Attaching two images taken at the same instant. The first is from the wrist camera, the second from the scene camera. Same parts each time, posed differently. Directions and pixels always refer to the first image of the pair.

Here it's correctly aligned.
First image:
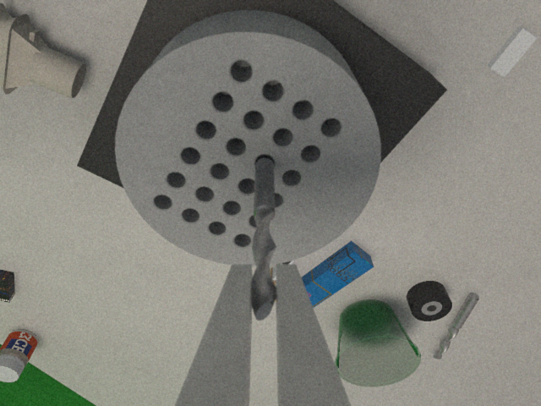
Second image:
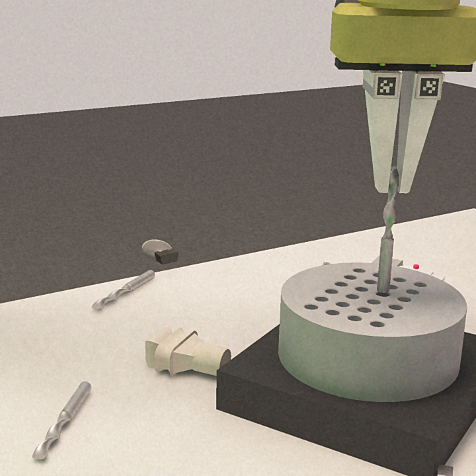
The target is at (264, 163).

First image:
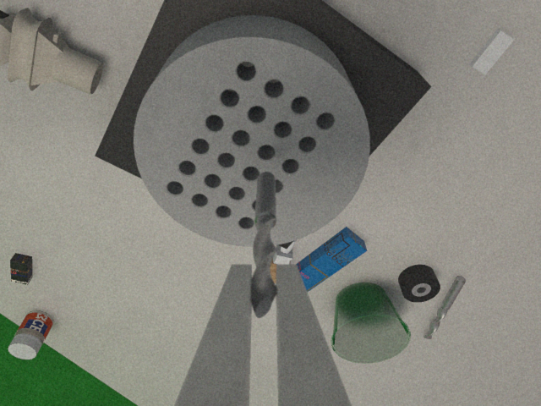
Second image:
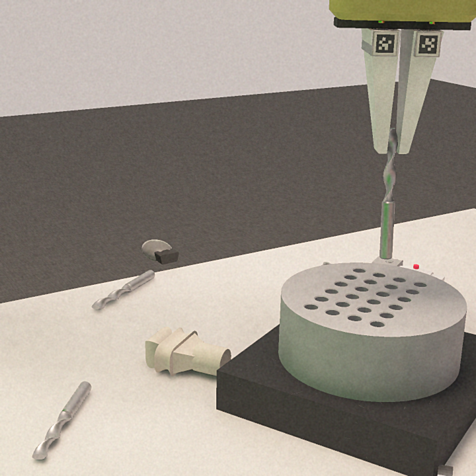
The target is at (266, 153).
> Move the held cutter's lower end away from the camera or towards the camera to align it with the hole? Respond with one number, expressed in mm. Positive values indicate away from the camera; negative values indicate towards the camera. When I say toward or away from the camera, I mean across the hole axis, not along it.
+0.1
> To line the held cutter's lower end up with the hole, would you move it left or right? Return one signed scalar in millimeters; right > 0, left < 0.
+0.1
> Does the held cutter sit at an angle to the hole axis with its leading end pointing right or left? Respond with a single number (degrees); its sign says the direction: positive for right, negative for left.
+1
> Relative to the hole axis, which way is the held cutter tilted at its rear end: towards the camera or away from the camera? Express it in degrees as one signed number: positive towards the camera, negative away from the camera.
+7

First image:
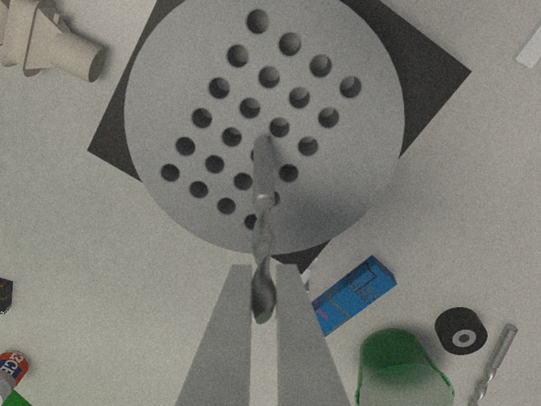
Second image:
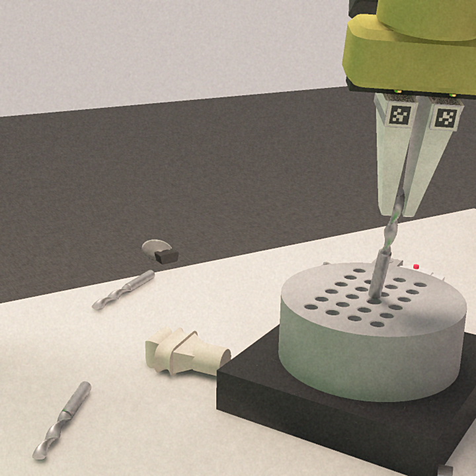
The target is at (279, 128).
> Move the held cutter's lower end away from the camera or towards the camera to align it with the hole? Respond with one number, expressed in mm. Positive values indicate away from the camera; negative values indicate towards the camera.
-7.7
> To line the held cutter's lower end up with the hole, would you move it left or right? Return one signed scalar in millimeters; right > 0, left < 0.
+6.8
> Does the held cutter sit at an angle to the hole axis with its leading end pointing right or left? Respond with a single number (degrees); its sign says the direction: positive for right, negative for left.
-6
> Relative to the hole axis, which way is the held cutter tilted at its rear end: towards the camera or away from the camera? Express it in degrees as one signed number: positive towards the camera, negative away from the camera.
-20

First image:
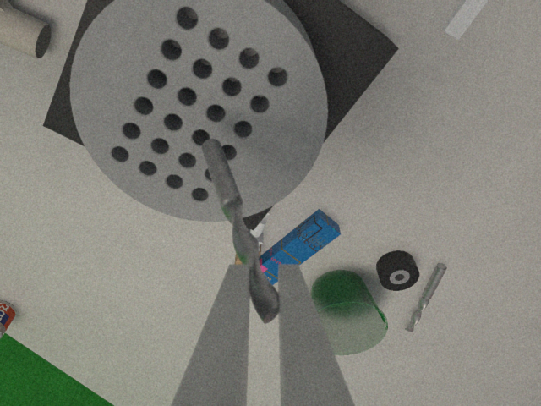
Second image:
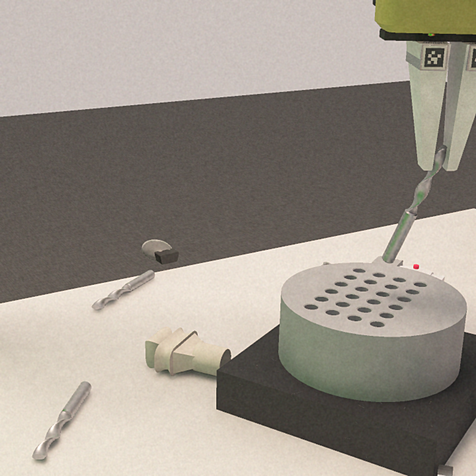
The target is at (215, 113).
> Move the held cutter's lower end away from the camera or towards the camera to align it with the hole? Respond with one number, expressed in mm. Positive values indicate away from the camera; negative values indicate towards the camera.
-4.2
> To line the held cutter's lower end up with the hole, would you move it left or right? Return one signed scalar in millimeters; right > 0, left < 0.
-1.4
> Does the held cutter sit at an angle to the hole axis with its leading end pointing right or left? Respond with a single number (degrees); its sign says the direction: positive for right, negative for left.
-20
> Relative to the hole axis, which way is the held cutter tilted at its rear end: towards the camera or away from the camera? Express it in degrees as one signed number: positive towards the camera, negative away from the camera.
-5
